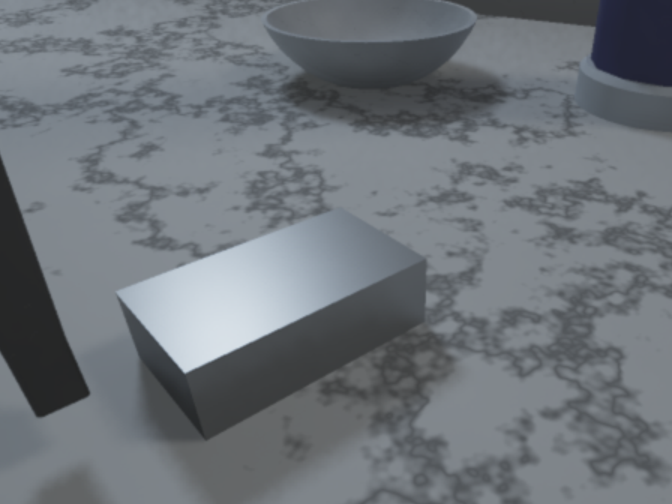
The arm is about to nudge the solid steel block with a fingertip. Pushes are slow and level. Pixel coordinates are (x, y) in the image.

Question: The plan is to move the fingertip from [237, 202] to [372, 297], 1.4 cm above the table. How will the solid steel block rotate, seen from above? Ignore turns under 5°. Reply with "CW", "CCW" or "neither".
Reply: CW

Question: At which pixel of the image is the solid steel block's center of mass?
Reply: [282, 307]
